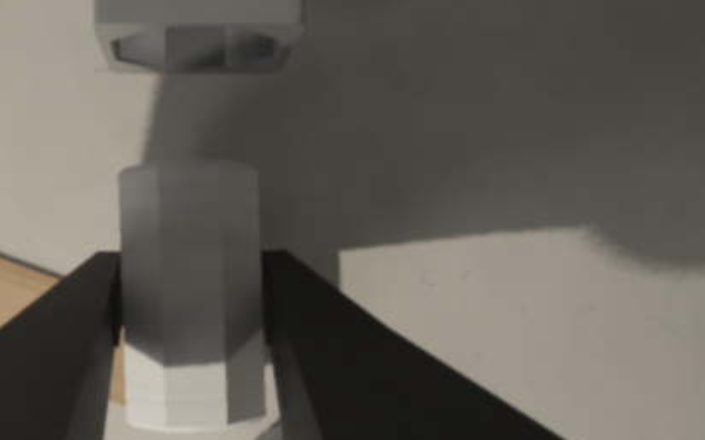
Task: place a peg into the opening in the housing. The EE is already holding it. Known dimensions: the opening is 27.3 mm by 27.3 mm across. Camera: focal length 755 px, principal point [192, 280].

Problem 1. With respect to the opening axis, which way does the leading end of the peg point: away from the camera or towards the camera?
Away
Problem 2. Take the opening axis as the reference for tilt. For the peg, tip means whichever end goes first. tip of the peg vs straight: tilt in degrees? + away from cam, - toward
+2°
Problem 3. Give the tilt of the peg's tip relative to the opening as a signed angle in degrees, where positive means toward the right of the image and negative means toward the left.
-2°
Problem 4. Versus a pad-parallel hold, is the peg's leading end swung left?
Yes
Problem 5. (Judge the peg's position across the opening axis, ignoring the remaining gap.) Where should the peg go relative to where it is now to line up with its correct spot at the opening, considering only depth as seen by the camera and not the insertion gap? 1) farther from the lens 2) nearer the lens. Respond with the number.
2
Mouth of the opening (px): [197, 51]
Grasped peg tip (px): [187, 169]
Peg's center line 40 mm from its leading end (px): [194, 374]
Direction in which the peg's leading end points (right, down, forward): [-0.04, -1.00, 0.00]
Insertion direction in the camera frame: [0.00, -1.00, -0.04]
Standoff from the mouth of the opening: 17.9 mm
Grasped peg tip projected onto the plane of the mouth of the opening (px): [187, 76]
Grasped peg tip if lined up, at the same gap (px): [197, 157]
